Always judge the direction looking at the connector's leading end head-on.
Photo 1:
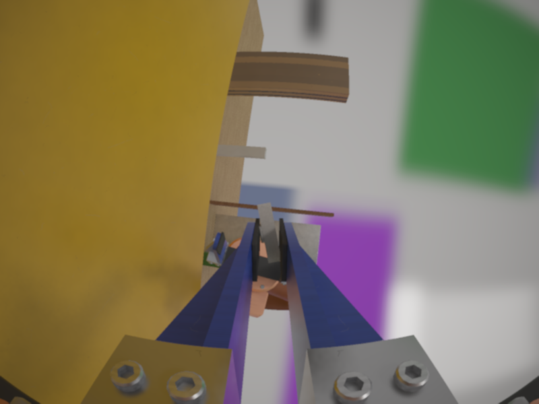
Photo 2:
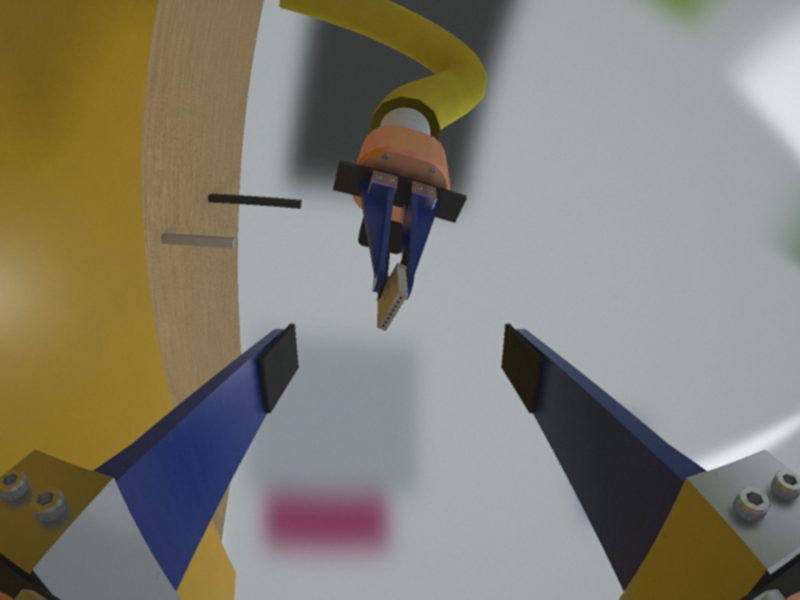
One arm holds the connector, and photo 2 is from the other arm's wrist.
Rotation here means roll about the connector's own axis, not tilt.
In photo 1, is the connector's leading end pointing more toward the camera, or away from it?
Away
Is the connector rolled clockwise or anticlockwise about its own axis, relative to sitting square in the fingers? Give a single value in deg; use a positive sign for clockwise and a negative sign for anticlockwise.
11
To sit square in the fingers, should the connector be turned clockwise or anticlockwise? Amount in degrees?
Anticlockwise, 11 deg
